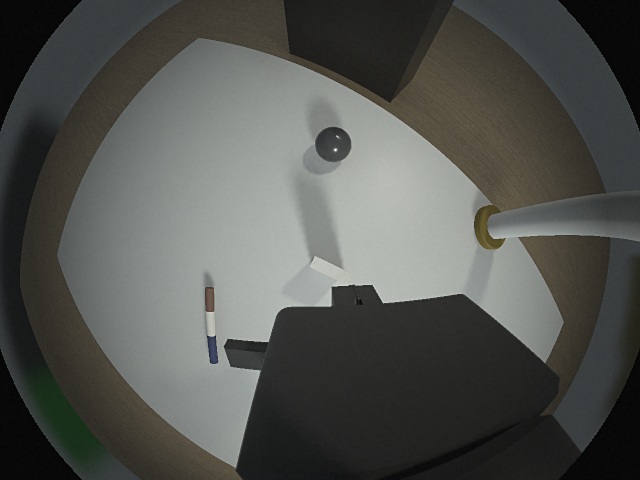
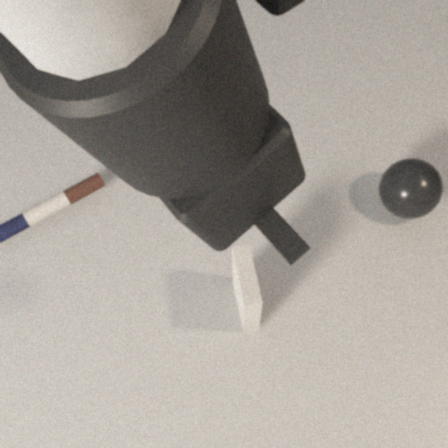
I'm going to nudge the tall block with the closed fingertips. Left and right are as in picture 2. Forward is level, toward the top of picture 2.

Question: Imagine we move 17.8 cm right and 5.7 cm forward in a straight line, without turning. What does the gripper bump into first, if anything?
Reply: Nothing
